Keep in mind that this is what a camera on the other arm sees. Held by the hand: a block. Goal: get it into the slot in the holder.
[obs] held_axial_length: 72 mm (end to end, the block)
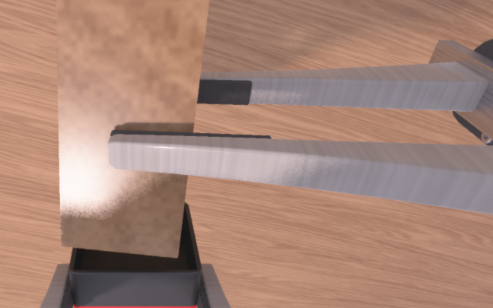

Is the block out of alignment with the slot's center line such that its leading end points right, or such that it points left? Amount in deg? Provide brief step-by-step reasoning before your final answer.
Leading end at (125,228)
50 mm back along its center line: (134,71)
If it were straight, that would be at (124,77)
The difference has a component of 10.5 px right
At about 3.6 px/mm, that's 10.5 / 3.6 = 2.9 mm
Its tail end leans asin(2.9 / 50) = 3° that way, so its leading end points left
So: Left, 3 deg
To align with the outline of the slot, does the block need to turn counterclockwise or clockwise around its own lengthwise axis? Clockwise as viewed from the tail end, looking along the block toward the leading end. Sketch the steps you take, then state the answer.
Across its leading end, its midline runs from (76,223) to (176,233)
Matched to the slot, that would run from (75,225) to (176,230)
So it's rolled about 6° clockwise
So: Counterclockwise
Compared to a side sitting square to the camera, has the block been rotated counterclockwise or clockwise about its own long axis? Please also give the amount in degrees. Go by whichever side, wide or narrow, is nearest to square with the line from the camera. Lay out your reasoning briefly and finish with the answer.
Across its leading end, its midline runs from (76,223) to (176,233)
Square to the camera, that would run from (75,225) to (176,231)
So it's rolled about 6° clockwise
So: Clockwise, 6 deg
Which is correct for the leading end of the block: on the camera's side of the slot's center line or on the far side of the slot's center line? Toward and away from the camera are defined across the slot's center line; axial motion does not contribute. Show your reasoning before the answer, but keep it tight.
Leading end at (125,228), slot at (134,232)
Gap along the axis ≈ 5.1 mm
Pushed straight in, it lands at (126,239)
Its miss has a component of 7.2 px towards the camera
Scale that way ≈ 1.72 px/mm
Offset = 7.2 / 1.72 = 4.2 mm
So: Camera's side
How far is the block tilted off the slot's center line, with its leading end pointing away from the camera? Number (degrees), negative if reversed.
-11
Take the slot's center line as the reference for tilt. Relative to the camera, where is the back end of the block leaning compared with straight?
Away from the camera
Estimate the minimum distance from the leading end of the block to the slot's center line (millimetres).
5.3 mm
